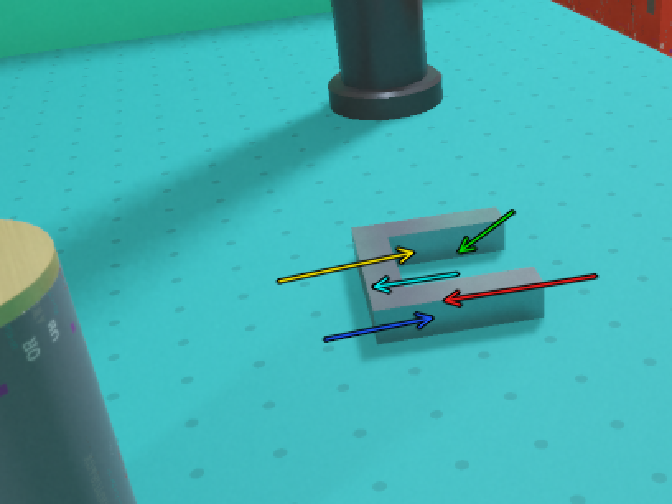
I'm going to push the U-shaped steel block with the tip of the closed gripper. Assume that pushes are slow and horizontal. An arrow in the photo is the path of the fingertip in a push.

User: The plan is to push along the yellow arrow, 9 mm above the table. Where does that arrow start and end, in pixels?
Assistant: From [279, 281] to [412, 252]

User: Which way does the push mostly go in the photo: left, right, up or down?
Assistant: right

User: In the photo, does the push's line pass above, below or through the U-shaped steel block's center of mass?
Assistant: Above it

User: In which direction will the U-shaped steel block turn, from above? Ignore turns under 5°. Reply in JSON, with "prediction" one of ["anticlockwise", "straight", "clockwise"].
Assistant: {"prediction": "clockwise"}
